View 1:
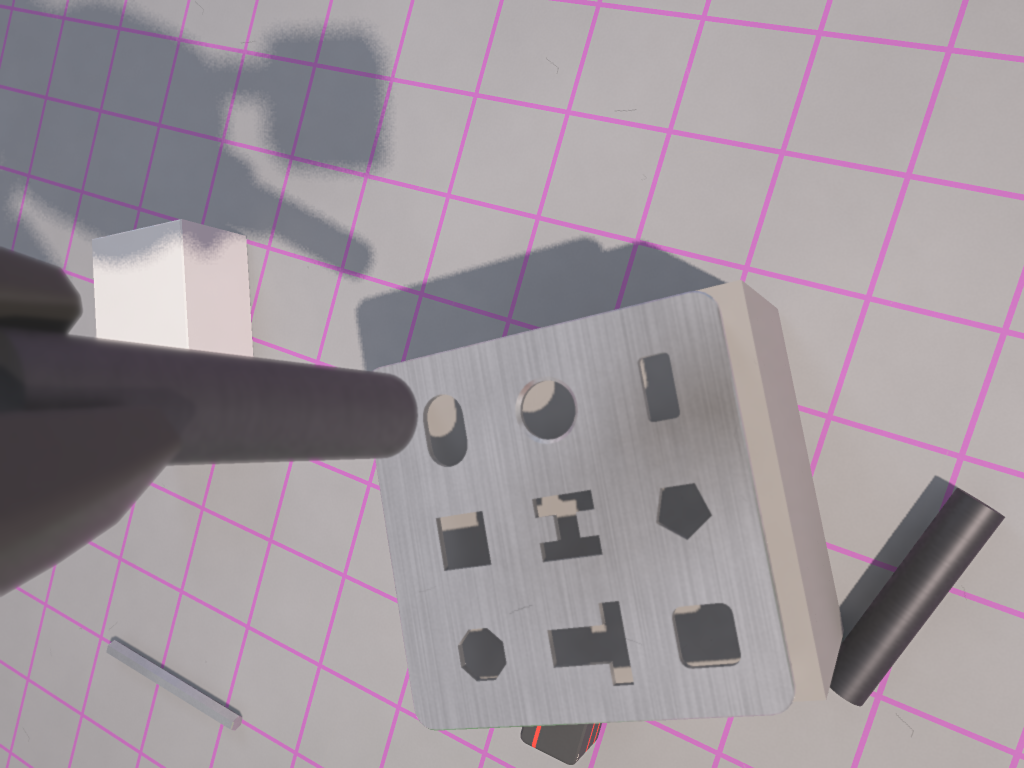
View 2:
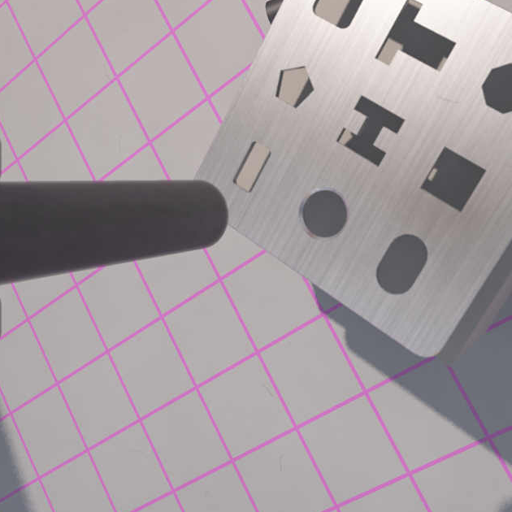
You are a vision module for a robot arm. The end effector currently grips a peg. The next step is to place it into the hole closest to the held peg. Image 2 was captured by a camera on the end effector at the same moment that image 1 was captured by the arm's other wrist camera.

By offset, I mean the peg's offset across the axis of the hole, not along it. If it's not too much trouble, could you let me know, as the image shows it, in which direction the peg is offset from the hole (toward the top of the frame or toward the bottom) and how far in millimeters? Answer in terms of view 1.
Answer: Toward the bottom of the frame, 0.7 mm
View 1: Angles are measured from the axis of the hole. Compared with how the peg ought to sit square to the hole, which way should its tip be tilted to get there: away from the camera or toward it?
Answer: Away from the camera
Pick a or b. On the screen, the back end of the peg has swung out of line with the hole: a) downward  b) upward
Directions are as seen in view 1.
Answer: b
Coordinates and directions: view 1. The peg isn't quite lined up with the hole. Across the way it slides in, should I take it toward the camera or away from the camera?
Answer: toward
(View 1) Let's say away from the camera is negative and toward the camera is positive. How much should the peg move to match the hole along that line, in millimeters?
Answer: +0.8 mm
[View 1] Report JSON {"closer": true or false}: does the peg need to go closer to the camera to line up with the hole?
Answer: {"closer": true}
